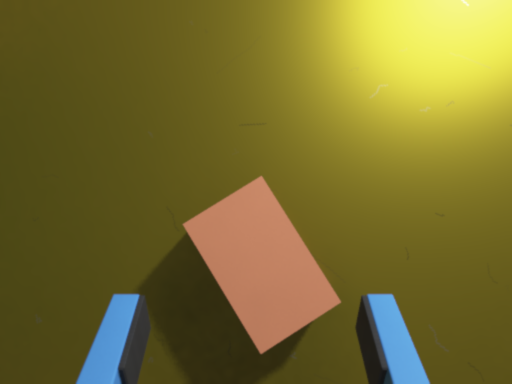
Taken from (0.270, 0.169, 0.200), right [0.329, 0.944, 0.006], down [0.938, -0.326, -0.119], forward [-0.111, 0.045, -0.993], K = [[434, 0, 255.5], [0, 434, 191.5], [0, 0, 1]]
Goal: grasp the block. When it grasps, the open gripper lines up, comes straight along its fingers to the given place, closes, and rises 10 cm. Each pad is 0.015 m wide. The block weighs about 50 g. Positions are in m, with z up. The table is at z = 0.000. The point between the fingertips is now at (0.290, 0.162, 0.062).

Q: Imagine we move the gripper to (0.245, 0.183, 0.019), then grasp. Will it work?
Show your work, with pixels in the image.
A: Open fingertips: (187, 174) and (341, 175)
Their height above the table: 0.019 m
Way in: clear.
The fingers overlap it by 0.015 m from their tips.
They meet a corner or a slope.
That's too steep for friction to hold.
Answer: No

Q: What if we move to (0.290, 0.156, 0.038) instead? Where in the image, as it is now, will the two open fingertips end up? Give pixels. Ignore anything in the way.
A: (147, 307) and (326, 307)
